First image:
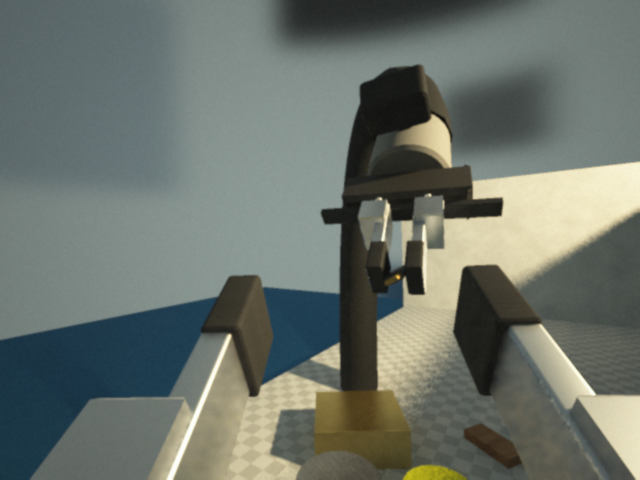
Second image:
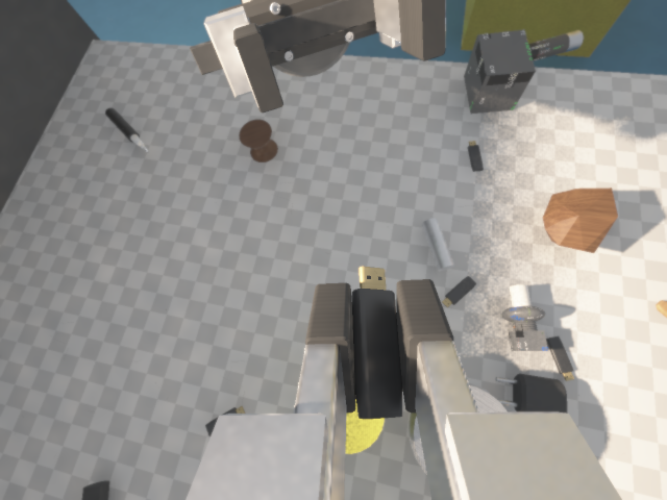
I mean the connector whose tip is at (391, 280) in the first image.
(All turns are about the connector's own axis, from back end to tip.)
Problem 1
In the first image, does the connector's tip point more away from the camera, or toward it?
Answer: toward
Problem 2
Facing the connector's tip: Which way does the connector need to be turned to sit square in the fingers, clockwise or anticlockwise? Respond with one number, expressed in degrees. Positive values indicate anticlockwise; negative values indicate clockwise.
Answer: -27.3
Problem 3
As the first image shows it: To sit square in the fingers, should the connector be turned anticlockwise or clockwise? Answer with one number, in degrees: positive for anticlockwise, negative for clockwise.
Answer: -27.3
